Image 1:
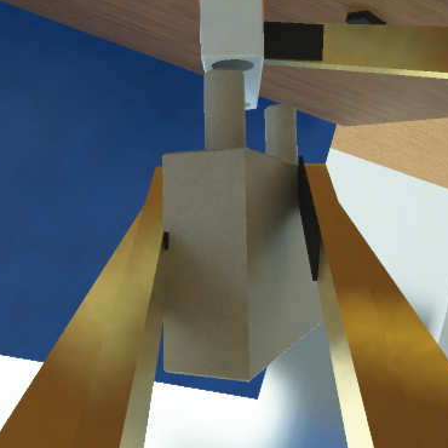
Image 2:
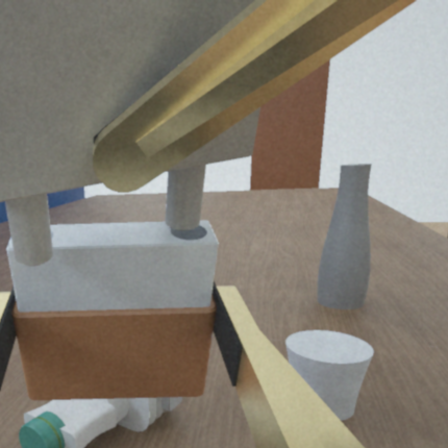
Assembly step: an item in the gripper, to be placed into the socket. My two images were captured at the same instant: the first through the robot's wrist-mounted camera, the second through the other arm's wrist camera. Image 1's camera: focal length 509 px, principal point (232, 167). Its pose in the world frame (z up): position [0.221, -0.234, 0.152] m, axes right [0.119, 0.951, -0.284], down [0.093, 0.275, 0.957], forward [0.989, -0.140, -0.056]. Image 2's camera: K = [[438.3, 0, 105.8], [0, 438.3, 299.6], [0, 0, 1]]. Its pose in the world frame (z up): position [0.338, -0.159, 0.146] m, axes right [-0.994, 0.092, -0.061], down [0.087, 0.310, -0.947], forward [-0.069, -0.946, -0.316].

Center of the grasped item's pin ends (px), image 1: (255, 92)
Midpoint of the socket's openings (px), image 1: (234, 88)
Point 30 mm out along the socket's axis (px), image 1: (236, 228)
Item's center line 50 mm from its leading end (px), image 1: (261, 329)
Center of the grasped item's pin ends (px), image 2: (112, 240)
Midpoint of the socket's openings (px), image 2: (111, 233)
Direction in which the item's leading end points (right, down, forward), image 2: [0.03, 0.81, 0.59]
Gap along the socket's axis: 0.9 mm
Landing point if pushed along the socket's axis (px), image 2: (112, 244)
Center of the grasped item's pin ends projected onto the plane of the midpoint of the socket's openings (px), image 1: (255, 88)
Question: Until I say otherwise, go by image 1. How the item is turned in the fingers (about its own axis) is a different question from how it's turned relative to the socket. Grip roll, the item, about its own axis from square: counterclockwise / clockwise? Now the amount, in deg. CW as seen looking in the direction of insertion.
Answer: Counterclockwise, 22°
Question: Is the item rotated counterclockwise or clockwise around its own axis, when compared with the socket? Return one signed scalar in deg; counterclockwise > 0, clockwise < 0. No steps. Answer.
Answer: 22
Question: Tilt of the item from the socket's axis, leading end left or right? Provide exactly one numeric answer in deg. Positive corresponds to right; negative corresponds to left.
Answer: 0
